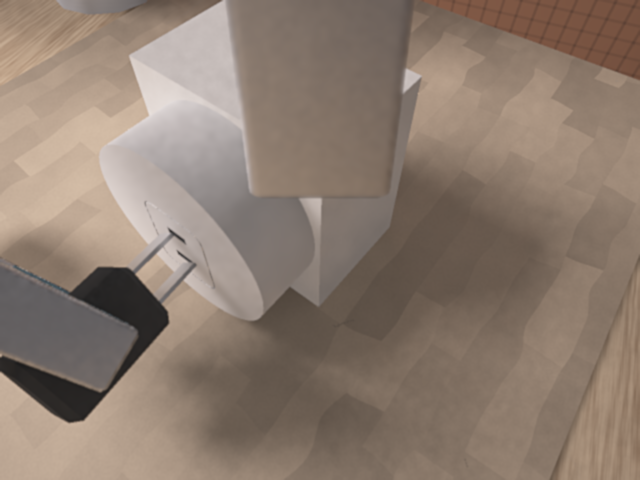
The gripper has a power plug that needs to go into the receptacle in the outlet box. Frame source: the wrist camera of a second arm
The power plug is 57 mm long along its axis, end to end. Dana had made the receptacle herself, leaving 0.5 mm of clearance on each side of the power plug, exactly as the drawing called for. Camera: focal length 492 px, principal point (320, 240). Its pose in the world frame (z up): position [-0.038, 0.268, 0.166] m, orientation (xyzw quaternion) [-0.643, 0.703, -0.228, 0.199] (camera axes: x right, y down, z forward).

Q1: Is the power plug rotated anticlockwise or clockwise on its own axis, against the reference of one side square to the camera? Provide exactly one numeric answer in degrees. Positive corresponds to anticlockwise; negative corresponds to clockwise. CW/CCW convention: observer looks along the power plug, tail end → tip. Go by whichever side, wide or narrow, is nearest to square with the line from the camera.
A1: -22
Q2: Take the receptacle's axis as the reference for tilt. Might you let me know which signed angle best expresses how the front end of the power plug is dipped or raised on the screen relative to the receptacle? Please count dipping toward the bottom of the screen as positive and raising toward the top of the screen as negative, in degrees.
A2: -5°
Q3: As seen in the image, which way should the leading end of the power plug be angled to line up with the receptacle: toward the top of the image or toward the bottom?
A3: bottom
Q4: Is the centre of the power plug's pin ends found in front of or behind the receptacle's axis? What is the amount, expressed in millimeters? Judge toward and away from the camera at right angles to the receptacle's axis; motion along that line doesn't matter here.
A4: 0 mm
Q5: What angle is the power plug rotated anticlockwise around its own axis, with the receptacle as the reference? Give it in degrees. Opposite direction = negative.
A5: 35
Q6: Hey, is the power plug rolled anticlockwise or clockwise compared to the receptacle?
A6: anticlockwise
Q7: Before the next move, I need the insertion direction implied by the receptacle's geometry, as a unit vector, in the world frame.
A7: [0.72, -0.69, 0.00]
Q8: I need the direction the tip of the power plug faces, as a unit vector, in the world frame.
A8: [0.82, -0.57, -0.08]
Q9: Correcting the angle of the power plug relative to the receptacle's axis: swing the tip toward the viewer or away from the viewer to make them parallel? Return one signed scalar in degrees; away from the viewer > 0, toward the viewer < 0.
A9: -9
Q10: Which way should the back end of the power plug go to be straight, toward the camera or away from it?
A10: Away from the camera, by 9°.
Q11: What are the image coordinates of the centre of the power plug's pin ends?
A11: (179, 248)
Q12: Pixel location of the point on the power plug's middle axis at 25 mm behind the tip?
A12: (124, 305)
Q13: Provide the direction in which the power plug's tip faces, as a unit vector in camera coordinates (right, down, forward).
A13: [0.49, -0.66, 0.57]
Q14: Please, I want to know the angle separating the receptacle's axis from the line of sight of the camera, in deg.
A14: 75
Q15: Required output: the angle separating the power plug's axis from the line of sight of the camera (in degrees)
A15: 66
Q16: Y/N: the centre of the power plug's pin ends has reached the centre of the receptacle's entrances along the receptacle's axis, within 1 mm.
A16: yes
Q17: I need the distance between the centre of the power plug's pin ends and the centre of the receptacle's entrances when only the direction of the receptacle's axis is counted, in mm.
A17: 1
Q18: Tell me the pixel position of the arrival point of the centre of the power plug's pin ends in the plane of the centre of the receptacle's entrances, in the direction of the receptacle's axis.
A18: (181, 247)
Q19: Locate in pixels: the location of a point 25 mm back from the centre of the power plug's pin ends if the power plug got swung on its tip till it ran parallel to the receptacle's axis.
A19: (117, 302)
